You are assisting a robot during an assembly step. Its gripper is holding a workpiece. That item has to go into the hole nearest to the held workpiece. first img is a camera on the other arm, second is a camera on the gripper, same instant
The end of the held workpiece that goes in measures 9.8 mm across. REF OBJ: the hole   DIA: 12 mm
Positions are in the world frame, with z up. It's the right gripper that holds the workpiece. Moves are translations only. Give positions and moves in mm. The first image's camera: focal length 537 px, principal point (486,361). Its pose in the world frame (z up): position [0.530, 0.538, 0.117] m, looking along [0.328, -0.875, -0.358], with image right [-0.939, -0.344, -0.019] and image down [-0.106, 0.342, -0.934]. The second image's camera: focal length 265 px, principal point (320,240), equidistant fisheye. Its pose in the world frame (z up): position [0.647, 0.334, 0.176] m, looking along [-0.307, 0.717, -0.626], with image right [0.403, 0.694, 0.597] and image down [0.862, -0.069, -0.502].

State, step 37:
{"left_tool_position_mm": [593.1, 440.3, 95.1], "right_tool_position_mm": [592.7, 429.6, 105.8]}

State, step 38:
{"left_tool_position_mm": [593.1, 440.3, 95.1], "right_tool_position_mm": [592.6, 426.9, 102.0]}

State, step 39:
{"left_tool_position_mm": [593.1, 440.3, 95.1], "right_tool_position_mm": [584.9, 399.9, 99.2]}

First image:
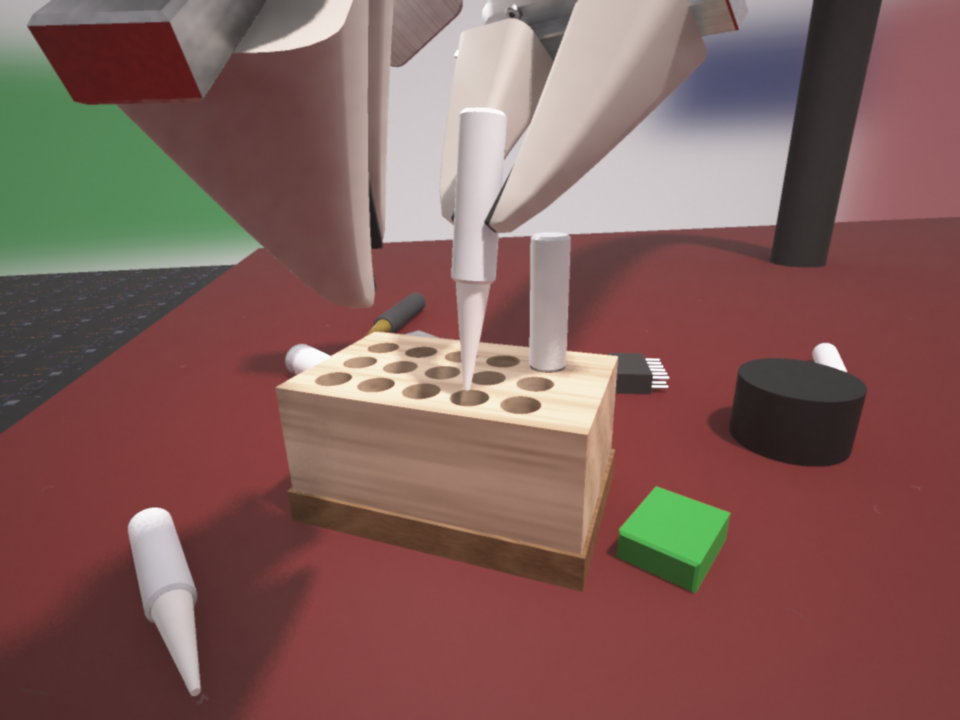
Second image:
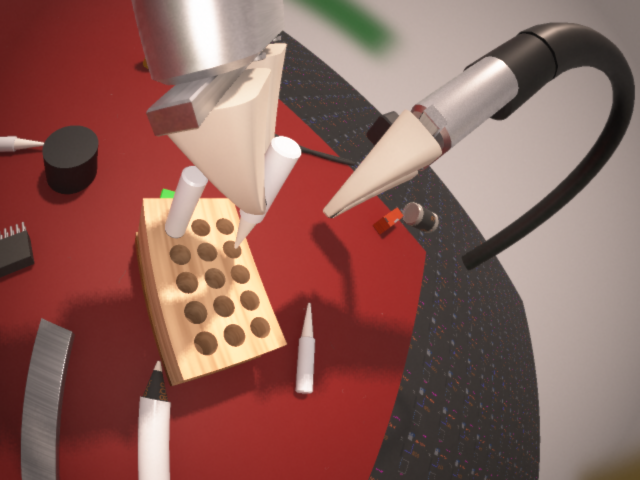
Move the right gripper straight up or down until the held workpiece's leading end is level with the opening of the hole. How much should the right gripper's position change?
[0.0, 0.0, -3.1]
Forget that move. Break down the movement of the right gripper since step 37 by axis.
[-7.8, -29.7, -6.6]
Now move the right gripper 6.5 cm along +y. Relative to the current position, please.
[0.0, 65.0, 0.0]
